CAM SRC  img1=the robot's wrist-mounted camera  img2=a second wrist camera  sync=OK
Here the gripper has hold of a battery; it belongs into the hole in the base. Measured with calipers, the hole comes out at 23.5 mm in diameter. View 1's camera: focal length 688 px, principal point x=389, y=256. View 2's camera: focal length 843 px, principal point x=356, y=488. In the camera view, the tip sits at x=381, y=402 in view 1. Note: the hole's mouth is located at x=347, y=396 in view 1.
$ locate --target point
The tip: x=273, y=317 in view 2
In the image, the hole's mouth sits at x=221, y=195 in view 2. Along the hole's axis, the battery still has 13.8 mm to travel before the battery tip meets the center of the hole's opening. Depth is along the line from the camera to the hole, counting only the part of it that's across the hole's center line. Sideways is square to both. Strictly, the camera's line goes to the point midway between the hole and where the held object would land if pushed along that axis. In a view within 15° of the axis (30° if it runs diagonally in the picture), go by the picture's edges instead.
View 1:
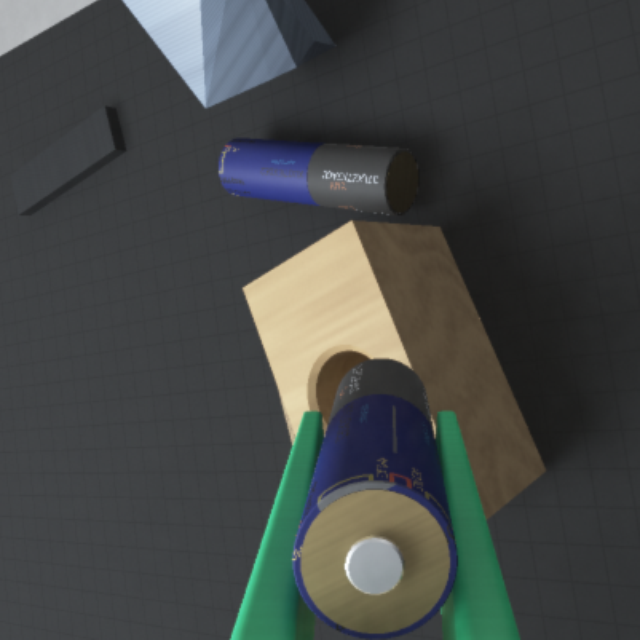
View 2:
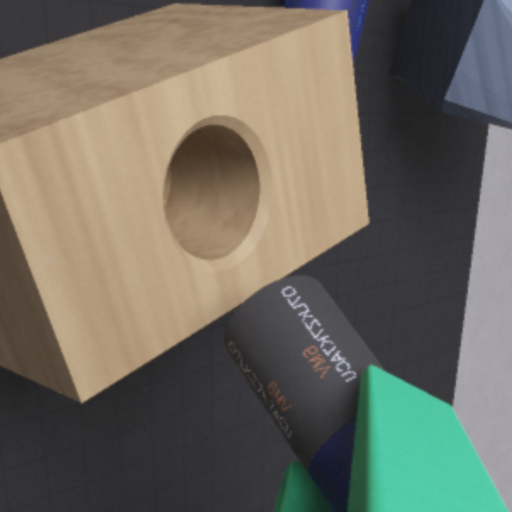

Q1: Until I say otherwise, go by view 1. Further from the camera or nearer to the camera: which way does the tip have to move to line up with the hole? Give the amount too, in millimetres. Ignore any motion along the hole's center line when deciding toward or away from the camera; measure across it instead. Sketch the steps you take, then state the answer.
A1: View 1: tip at x=381, y=402, hole at x=347, y=396
View 2: tip at x=273, y=317, hole at x=221, y=195
Let g be the gap along the axis, d the offset away from view 1's camera, and s the offset downward in view 1
s ≈ 4.0 mm
In view 1 it looks -6.9 mm out along the axis: 0.6 g + 0.8 d - 0.01 s = -6.9
In view 2 it looks 12.4 mm out along the axis: 0.69 g - 0.29 d - 0.66 s = 12.4
Solving: g = 13.8 mm, d = -18.9 mm
Answer: 18.9 mm further
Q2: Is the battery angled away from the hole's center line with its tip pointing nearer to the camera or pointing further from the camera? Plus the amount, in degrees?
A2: 28 degrees further
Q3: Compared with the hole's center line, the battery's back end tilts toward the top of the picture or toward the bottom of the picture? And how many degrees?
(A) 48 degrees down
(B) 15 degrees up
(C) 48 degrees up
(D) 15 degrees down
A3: D
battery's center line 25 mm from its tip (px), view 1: x=380, y=440
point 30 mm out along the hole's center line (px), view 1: x=270, y=420
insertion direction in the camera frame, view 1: [0.52, 0.00, 0.85]
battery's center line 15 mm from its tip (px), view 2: x=316, y=378
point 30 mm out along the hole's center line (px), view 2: x=350, y=223
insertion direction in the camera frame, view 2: [-0.78, -0.33, 0.53]
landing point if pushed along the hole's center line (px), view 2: x=220, y=301
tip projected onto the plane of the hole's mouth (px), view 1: x=411, y=392
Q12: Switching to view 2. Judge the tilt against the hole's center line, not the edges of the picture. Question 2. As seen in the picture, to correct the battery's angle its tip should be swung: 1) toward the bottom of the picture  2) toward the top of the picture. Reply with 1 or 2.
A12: 1
